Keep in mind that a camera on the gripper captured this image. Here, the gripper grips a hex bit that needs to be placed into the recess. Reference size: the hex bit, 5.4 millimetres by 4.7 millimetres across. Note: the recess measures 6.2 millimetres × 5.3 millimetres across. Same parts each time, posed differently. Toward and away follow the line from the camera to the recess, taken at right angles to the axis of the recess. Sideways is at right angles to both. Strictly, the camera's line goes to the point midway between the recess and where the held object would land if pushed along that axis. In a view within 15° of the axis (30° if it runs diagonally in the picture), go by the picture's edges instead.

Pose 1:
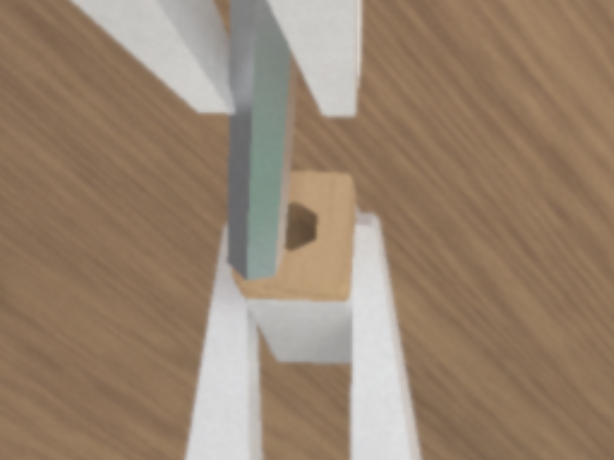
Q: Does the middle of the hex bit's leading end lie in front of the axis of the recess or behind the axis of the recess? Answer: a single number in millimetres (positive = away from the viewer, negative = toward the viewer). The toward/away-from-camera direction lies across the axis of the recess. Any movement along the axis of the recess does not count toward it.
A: -9
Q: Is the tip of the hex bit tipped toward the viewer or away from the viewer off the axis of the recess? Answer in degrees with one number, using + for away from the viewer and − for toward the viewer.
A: -12
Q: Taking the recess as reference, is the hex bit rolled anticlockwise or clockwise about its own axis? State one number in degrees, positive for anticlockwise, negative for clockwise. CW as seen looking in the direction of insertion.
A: -13
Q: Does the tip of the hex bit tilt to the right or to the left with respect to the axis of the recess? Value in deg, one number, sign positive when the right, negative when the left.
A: -13
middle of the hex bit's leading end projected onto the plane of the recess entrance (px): (278, 311)
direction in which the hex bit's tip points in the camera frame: [-0.25, 0.56, 0.79]
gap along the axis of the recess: 19 mm

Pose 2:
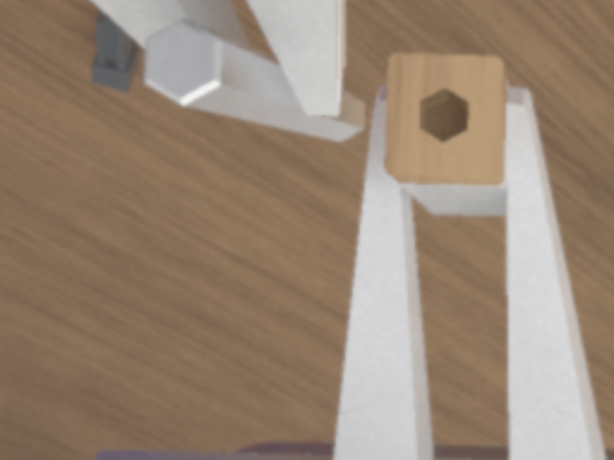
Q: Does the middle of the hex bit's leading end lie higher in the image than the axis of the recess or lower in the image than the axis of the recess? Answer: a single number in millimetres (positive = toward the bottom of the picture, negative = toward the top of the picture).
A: +2
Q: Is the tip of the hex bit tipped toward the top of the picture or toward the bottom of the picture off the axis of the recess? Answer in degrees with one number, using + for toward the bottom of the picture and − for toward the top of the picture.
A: -7
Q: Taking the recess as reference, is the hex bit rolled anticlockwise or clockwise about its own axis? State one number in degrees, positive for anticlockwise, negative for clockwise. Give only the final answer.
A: 0
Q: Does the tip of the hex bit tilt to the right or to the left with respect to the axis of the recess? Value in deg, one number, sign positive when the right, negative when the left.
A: 0
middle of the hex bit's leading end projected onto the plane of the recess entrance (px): (359, 132)
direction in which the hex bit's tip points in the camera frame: [-0.02, -0.04, 1.00]
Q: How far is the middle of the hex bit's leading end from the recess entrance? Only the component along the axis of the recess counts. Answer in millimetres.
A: Hard to tell when looking along the axis: probably 0 to 12 mm. A look from the side would help.

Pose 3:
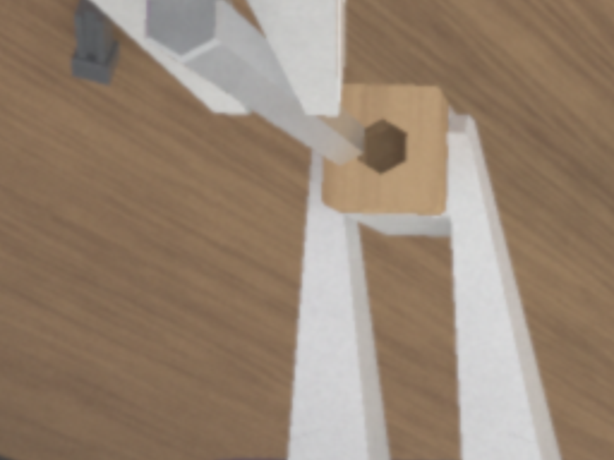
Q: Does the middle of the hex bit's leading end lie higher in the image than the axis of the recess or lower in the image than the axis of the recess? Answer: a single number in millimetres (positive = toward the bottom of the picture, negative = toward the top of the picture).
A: +1
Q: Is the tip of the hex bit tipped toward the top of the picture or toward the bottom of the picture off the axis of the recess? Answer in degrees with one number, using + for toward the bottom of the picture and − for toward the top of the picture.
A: 0
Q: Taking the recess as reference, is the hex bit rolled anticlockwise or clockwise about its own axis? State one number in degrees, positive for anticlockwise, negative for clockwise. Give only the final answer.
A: 0
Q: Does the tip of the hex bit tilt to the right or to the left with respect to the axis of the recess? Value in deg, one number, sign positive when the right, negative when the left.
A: 0
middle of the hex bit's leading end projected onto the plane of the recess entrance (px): (356, 151)
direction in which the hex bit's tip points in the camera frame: [-0.03, 0.06, 1.00]
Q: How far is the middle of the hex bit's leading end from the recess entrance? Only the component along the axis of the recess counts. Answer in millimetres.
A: Hard to tell when looking along the axis: probably 0 to 11 mm. A look from the side would help.

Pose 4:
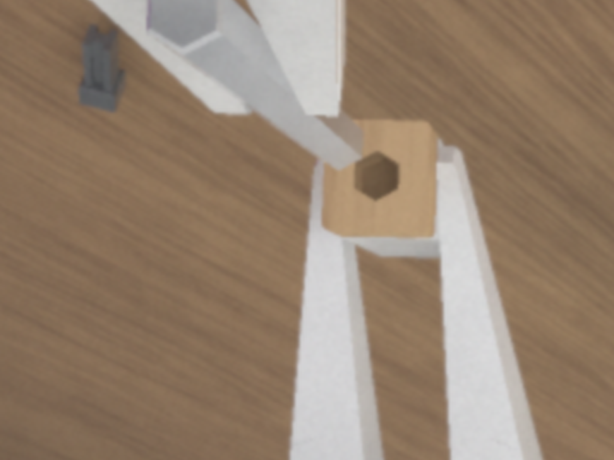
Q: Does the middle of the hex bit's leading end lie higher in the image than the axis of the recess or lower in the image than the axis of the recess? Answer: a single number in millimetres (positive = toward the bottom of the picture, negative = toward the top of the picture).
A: 0
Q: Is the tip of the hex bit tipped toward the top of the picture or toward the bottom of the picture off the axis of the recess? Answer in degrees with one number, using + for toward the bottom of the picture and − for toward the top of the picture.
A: 0
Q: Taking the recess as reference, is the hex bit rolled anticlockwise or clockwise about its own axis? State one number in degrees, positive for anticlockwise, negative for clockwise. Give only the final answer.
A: 0
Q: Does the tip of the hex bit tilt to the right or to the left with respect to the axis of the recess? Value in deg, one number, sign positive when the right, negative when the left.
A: 0
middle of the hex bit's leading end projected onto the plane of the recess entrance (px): (376, 175)
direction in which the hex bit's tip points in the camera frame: [-0.03, 0.08, 1.00]
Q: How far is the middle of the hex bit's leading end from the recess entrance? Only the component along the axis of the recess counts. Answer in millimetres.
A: Hard to tell when looking along the axis: probably 9 to 25 mm. A look from the side would help.

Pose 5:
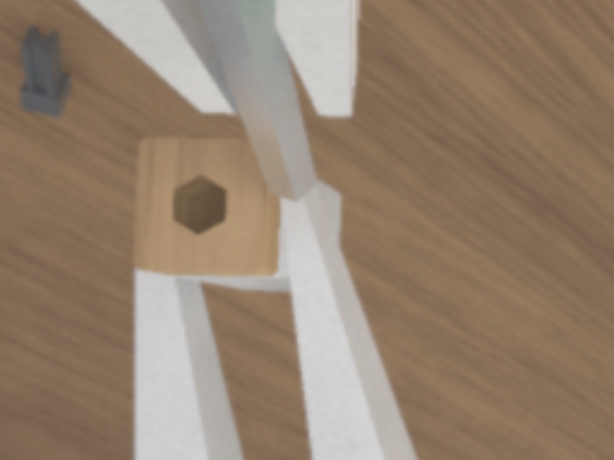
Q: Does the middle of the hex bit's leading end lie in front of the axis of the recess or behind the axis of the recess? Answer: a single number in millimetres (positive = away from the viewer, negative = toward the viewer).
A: -7
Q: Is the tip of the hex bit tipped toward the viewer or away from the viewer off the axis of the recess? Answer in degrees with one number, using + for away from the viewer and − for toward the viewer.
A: +4
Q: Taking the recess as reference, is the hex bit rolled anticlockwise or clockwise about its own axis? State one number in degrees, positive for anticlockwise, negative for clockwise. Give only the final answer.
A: +15
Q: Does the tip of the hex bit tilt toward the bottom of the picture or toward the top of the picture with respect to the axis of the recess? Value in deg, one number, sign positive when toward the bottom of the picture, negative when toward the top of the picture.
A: +11
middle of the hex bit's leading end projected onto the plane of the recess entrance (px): (292, 178)
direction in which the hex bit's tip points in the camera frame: [-0.17, 0.22, 0.96]
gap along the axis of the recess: 1 mm

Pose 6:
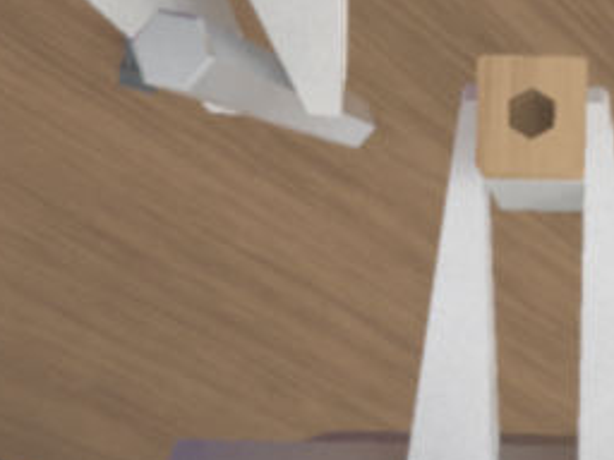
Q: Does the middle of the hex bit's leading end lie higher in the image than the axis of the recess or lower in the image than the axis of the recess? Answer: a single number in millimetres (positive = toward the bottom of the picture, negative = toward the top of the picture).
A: +4
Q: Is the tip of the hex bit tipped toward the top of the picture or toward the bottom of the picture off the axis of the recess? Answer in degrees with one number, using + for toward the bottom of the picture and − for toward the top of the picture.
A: -5
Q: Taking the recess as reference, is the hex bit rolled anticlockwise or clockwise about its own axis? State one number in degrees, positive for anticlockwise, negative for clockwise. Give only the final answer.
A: +20
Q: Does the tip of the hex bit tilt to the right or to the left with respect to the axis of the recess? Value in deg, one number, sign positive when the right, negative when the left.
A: +2
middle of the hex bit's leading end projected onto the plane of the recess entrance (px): (375, 148)
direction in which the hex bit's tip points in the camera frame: [0.00, -0.01, 1.00]
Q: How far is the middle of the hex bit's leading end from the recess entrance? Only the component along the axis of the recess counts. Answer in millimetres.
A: Hard to tell when looking along the axis: probably 3 to 19 mm. A look from the side would help.

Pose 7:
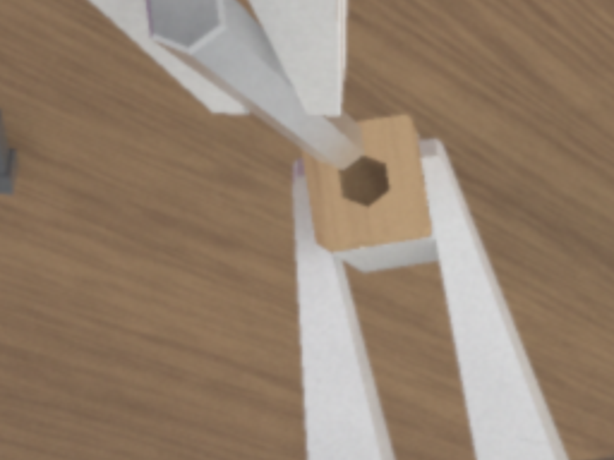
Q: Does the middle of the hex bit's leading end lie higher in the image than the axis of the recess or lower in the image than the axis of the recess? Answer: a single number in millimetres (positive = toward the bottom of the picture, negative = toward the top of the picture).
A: -2
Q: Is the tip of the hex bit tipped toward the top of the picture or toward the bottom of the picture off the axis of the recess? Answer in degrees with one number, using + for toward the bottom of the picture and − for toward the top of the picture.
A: 0
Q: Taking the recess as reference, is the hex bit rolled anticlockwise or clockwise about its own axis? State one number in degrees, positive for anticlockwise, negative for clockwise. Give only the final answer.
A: -1
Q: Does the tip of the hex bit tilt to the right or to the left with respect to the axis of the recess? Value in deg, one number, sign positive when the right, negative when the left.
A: +3
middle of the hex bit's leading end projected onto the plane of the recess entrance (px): (357, 165)
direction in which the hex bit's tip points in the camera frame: [-0.03, 0.08, 1.00]
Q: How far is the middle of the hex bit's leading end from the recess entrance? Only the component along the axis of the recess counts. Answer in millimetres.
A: Hard to tell when looking along the axis: probably 1 to 16 mm. A look from the side would help.

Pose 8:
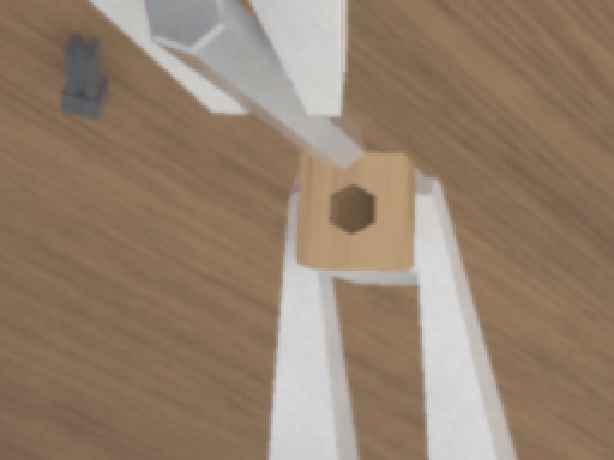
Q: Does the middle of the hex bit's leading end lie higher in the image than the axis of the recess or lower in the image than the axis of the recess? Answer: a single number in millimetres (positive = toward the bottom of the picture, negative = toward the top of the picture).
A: -4
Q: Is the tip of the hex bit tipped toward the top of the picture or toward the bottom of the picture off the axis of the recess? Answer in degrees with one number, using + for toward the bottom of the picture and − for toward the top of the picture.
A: 0
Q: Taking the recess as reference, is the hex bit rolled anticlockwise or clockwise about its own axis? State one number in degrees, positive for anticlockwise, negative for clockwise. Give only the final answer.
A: +12
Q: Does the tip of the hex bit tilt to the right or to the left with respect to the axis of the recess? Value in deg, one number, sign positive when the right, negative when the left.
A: 0
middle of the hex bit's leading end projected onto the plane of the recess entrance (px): (371, 172)
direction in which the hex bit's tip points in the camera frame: [-0.03, 0.08, 1.00]
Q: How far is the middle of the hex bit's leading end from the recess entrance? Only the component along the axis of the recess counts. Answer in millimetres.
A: Hard to tell when looking along the axis: probably 6 to 22 mm. A look from the side would help.
